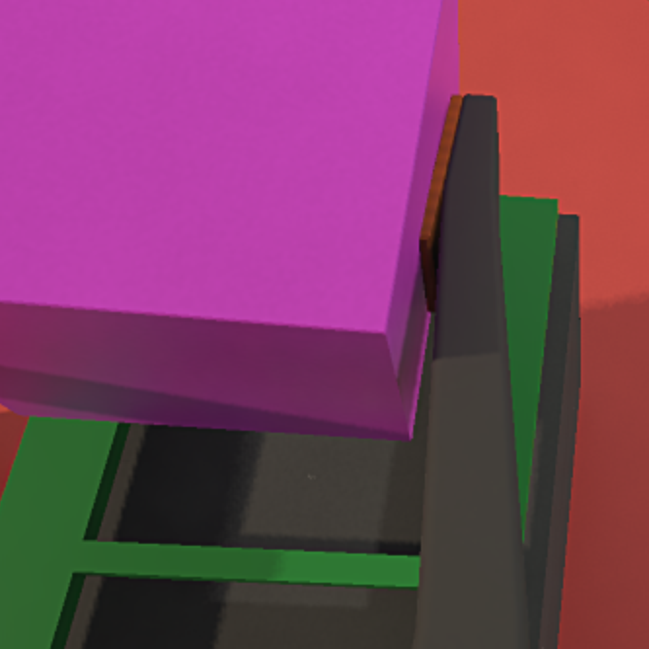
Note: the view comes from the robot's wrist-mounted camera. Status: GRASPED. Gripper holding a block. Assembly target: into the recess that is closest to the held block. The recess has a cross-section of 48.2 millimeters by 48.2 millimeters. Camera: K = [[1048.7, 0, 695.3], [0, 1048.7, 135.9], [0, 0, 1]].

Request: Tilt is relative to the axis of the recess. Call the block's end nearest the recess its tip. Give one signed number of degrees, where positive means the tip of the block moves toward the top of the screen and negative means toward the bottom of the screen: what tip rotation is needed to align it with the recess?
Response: -2
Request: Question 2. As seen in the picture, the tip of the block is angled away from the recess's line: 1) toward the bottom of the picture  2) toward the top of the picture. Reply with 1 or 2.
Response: 2
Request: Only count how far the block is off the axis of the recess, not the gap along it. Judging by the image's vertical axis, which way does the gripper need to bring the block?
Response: Down
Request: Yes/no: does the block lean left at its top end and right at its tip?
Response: no
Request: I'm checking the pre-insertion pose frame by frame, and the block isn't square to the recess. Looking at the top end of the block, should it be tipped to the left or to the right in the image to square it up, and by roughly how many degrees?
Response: To the left, about 6°
